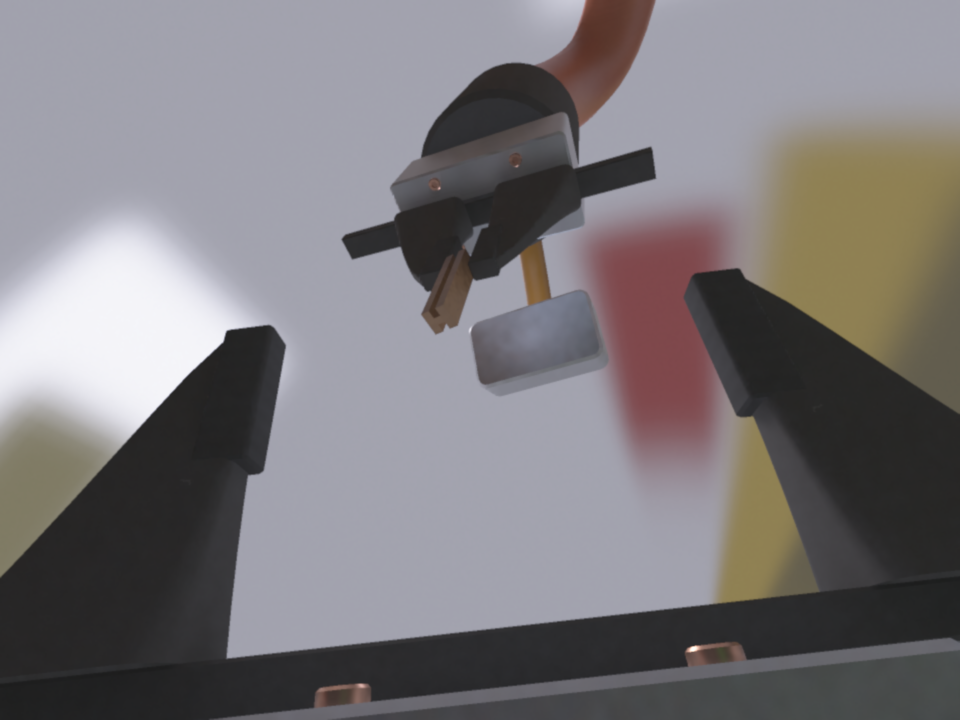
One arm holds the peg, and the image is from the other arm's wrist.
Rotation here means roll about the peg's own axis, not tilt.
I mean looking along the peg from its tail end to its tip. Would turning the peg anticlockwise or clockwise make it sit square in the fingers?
Anticlockwise
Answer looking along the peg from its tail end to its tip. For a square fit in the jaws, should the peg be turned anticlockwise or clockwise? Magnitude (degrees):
Anticlockwise, 11 degrees
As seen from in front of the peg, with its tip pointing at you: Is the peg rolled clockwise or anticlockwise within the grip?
Anticlockwise
